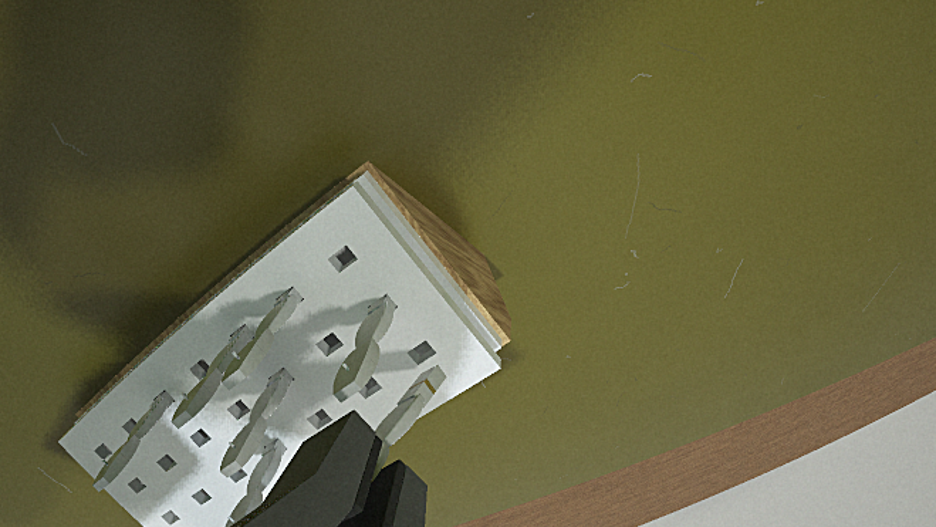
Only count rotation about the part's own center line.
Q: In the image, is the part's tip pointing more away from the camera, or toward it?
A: away

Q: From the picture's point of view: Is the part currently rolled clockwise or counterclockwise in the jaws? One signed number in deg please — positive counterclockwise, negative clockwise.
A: 1
